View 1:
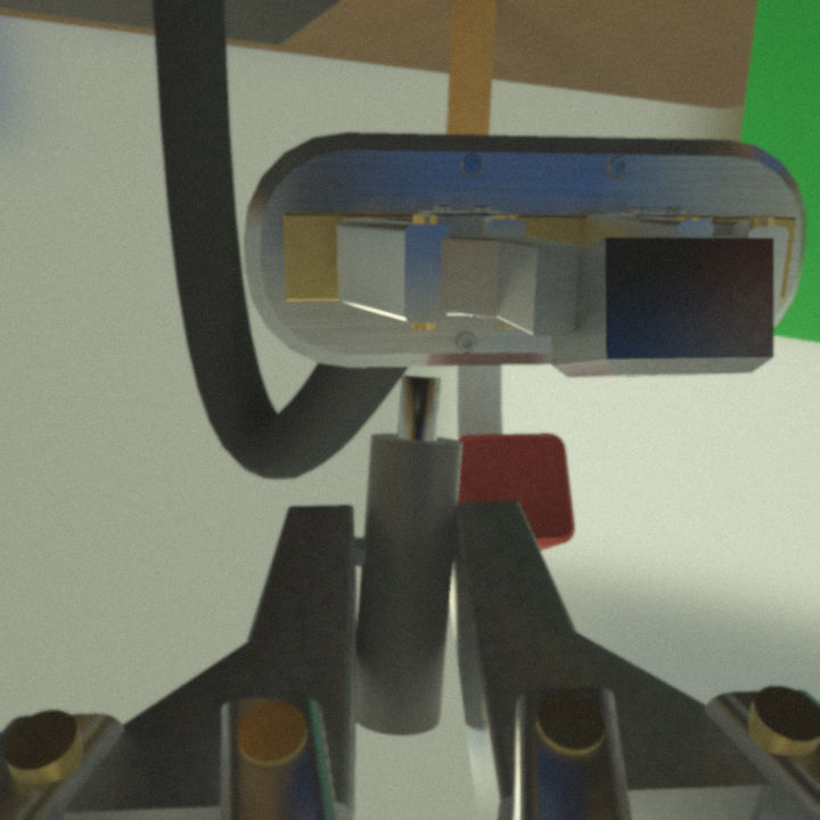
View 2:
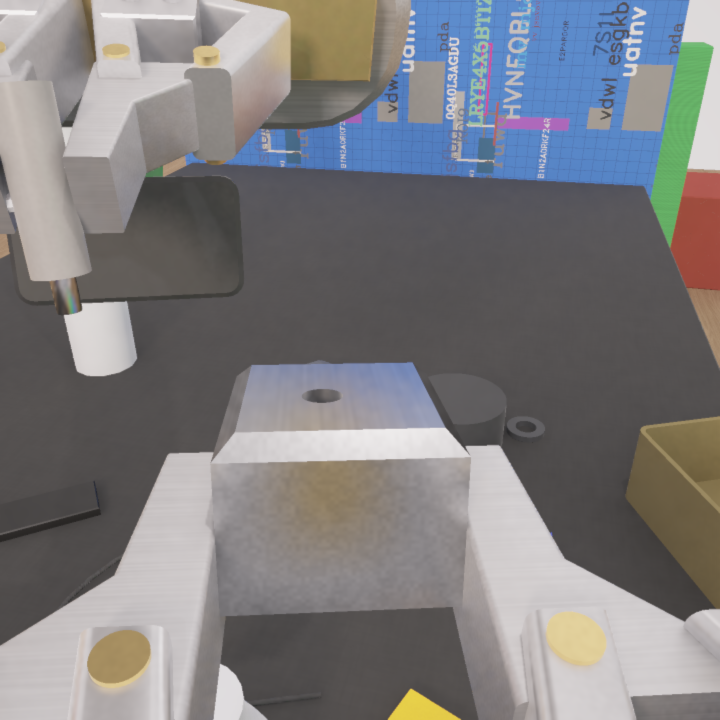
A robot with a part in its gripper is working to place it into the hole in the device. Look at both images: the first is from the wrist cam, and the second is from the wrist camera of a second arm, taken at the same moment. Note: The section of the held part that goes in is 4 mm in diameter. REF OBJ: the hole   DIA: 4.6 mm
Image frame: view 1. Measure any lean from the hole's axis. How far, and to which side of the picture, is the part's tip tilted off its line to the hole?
5° to the right
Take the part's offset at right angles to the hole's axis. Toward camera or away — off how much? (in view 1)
51 mm toward the camera.
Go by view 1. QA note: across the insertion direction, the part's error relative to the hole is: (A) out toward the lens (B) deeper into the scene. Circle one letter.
A
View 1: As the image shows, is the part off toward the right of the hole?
No
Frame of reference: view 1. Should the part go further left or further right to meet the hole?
right
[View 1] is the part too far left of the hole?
yes
